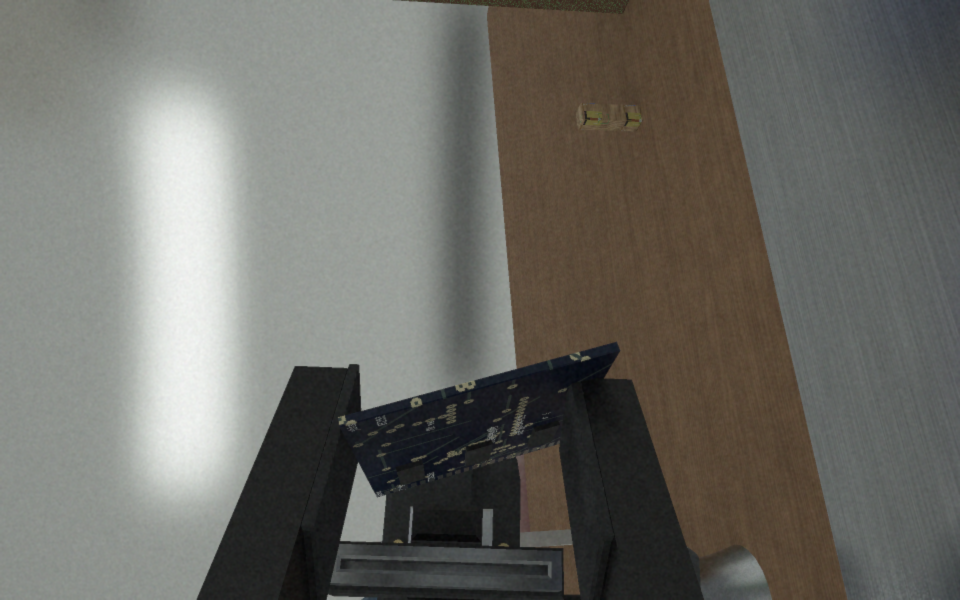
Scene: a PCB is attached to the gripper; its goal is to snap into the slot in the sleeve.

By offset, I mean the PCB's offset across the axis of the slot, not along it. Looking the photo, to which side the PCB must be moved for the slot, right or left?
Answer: Left
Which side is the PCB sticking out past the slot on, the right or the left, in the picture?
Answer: right
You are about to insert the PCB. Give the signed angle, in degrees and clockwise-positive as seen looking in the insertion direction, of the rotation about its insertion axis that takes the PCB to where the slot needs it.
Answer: +18.4°
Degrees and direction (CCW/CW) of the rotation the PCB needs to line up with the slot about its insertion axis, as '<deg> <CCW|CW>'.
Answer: 18.4 CW
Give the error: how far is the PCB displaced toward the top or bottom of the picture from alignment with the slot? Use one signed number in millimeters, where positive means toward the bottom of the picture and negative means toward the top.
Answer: -21.1 mm
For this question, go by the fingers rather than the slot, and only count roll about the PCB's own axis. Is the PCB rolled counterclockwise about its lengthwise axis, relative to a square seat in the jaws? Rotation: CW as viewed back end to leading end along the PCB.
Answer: Yes
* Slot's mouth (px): (444, 566)
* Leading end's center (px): (472, 465)
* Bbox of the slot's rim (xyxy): [339, 558, 548, 575]
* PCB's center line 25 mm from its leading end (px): (476, 436)
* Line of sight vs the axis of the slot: 5.1°
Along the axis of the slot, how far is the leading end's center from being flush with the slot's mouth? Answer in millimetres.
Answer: Hard to tell from nearly end-on: about 0 to 17 mm. A side view would help.
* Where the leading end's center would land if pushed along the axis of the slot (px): (472, 468)
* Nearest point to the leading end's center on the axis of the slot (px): (444, 565)
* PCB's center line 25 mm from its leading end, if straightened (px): (475, 436)
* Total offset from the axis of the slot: 21.9 mm
